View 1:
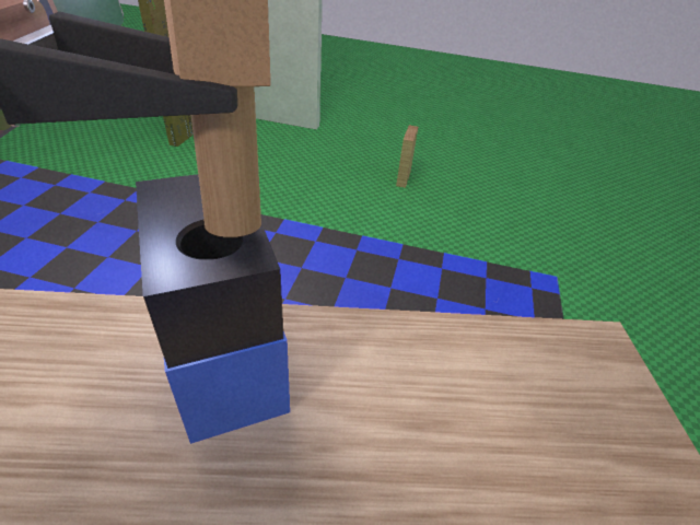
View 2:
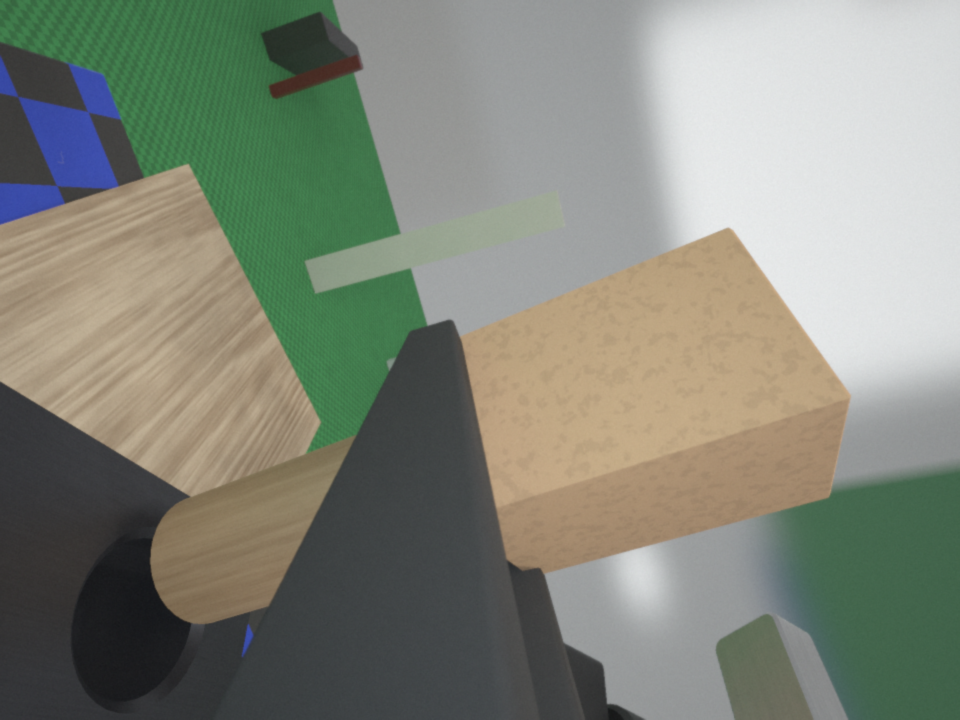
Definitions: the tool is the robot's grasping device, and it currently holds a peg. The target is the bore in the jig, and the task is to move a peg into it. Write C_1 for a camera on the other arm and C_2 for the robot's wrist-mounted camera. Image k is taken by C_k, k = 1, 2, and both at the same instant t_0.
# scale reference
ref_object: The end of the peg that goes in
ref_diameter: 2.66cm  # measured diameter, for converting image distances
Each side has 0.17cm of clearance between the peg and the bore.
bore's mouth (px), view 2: (148, 613)
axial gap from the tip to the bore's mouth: 8.0 mm
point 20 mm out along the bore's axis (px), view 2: (236, 599)
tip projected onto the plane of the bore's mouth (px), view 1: (235, 237)
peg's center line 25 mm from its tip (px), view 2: (299, 525)
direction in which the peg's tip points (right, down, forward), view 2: [-0.90, 0.35, 0.25]

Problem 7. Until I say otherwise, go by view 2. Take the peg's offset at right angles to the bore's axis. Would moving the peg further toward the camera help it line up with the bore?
Yes
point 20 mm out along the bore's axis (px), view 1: (205, 203)
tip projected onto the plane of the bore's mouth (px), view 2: (173, 562)

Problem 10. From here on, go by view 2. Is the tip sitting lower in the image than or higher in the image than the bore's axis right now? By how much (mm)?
9.2 mm higher
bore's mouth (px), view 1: (211, 237)
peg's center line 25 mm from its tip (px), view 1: (229, 175)
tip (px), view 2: (205, 557)

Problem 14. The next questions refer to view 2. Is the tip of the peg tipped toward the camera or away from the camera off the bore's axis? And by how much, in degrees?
7.2° away

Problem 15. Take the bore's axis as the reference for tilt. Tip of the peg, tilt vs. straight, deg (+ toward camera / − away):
-7.2°
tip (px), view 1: (233, 224)
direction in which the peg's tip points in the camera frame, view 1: [-0.07, 0.85, 0.52]
